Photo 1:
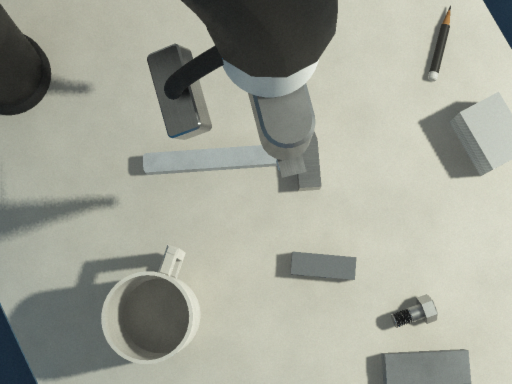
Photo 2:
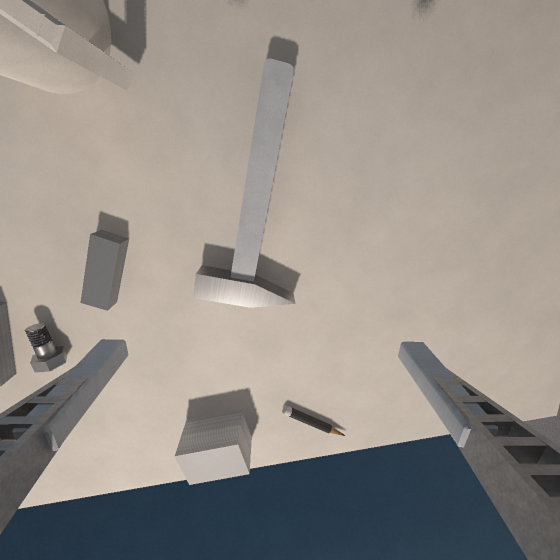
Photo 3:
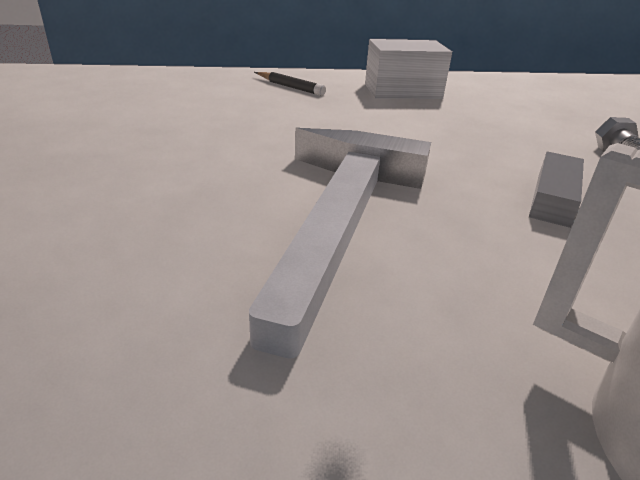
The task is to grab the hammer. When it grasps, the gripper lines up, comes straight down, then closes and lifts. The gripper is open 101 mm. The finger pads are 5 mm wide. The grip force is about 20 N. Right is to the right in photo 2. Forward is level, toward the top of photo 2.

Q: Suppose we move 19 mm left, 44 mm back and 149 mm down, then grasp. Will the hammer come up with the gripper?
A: Yes
